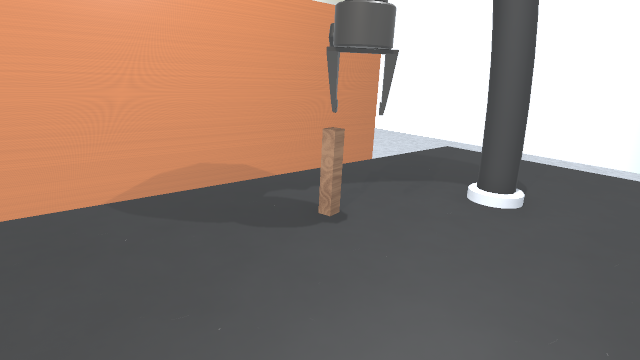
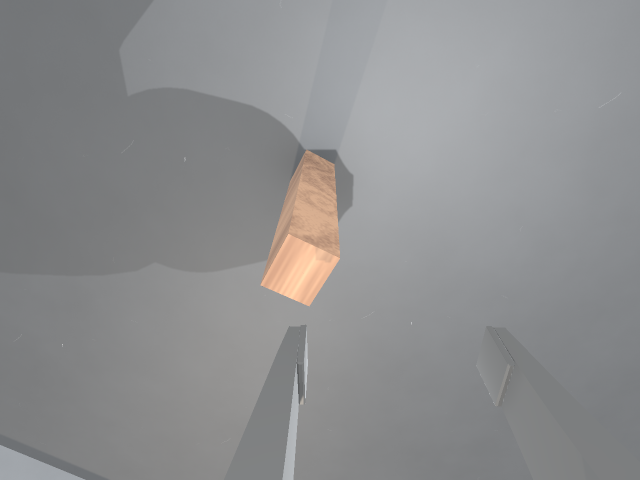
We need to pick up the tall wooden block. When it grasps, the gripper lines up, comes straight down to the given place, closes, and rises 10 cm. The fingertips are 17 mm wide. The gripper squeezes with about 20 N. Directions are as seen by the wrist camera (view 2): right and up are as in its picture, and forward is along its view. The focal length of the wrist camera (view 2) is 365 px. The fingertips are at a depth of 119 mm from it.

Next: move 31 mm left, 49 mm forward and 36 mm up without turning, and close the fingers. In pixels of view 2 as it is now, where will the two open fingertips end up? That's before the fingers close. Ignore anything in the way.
(243, 234) and (364, 235)

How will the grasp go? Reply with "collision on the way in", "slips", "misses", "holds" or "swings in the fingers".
holds

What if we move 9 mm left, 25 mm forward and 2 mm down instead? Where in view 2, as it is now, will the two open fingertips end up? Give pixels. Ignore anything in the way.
(287, 331) and (430, 332)

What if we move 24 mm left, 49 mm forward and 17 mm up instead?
(259, 277) and (381, 278)

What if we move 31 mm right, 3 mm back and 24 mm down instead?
(404, 421) and (583, 423)

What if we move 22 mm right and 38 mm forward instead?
(360, 319) and (492, 319)

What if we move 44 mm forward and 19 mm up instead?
(310, 273) and (436, 274)

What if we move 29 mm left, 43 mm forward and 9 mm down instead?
(245, 336) and (372, 337)
